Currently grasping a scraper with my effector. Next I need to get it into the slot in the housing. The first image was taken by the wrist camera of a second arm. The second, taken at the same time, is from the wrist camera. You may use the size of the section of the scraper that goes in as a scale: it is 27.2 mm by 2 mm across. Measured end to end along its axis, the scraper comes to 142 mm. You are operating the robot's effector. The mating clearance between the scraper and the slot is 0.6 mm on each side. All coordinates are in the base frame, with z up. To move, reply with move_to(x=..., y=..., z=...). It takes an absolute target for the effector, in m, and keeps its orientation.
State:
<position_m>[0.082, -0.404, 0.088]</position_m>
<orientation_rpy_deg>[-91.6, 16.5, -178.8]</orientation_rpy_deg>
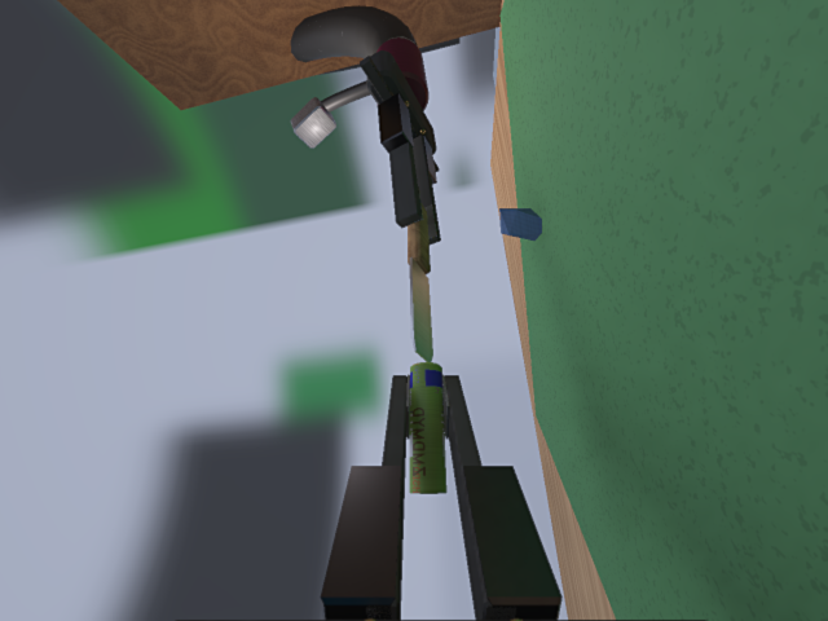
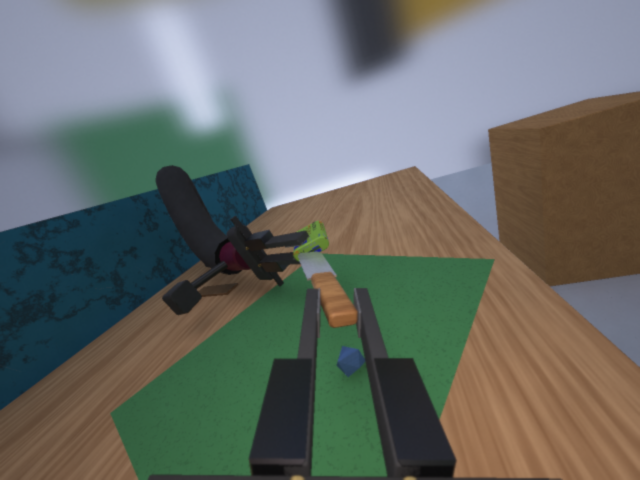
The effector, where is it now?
[0.082, -0.404, 0.088]
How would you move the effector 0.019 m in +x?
move_to(x=0.101, y=-0.404, z=0.088)
